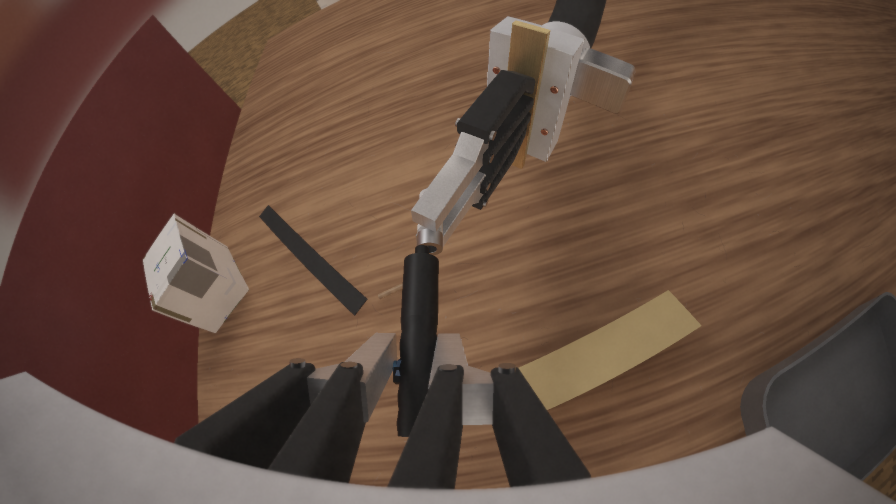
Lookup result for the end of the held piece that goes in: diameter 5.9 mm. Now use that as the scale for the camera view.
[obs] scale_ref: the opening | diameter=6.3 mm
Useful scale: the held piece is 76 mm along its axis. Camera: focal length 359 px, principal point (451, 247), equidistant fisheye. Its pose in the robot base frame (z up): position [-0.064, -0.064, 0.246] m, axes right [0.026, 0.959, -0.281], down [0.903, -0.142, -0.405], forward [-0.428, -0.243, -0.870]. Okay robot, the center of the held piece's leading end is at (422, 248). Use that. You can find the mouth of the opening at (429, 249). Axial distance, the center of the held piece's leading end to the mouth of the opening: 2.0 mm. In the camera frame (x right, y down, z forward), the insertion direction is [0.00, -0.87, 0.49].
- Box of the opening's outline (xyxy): [422, 245, 436, 252]
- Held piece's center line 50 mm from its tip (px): (418, 366)
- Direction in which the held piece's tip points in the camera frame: [0.00, -0.87, 0.49]
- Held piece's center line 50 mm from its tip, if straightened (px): (418, 366)
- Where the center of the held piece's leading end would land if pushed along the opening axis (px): (422, 244)
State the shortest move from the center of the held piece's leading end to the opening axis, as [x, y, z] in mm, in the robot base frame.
[0.4, 1.5, -5.2]
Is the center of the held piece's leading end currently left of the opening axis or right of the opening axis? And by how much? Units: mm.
Left, 3 mm
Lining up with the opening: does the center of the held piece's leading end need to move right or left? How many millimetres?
Right, 3 mm
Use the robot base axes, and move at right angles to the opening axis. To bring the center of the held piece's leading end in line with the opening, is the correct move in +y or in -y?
+y
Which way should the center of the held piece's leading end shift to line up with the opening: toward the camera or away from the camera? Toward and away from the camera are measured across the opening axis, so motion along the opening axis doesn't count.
Away
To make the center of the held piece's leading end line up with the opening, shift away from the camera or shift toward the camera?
Away
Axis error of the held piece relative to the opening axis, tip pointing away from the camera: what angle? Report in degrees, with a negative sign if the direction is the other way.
0
